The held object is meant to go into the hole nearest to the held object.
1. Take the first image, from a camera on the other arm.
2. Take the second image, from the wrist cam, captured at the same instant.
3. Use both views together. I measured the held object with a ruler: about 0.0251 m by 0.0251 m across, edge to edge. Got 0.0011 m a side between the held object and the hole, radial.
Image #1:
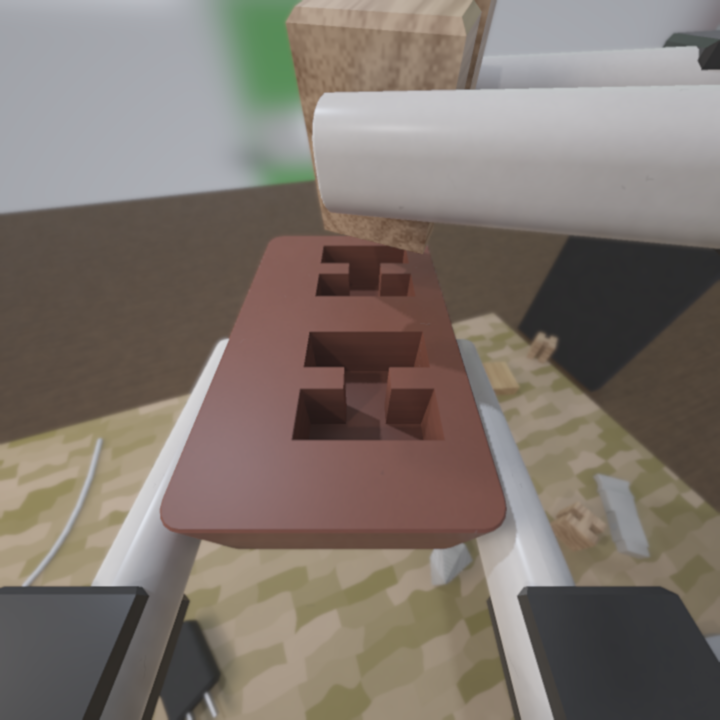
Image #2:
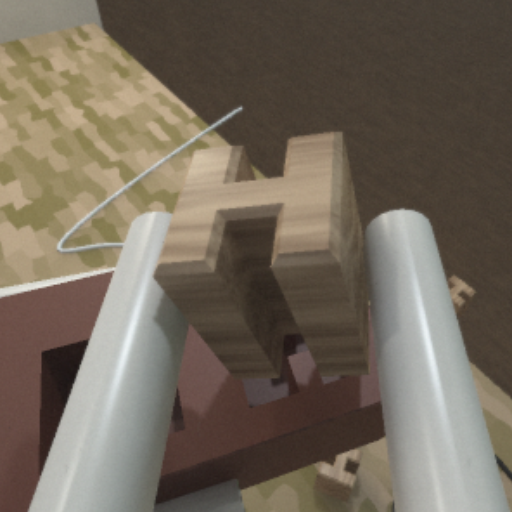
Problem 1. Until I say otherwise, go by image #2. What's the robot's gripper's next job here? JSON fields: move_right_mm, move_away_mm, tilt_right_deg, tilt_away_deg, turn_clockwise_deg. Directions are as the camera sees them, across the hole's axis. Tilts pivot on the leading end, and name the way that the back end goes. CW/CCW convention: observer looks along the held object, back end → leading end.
{"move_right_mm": -2.9, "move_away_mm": 5.6, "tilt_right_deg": 13, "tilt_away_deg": 2, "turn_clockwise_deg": -23}
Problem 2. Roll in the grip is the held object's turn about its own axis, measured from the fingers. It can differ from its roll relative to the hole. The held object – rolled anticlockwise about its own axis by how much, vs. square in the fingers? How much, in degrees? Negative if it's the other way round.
-4
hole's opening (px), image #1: (364, 268)
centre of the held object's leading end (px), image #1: (389, 212)
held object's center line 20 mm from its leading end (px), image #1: (394, 118)
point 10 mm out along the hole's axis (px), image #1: (365, 235)
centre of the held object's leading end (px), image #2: (306, 319)
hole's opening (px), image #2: (292, 334)
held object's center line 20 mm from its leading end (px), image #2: (280, 259)
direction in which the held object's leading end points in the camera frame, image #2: [0.21, 0.62, 0.76]
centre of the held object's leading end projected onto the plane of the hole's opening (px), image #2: (305, 356)
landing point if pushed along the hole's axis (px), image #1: (385, 266)
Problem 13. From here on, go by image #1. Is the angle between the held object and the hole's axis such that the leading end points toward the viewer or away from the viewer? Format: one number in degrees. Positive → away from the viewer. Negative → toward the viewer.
+13
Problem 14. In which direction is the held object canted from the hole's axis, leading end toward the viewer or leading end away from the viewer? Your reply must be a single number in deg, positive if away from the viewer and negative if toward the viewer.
+13
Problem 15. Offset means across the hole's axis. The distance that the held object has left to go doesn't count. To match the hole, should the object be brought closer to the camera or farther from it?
Closer
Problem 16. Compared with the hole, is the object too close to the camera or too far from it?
Too far
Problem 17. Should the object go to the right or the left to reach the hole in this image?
The left
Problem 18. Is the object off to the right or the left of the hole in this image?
The right
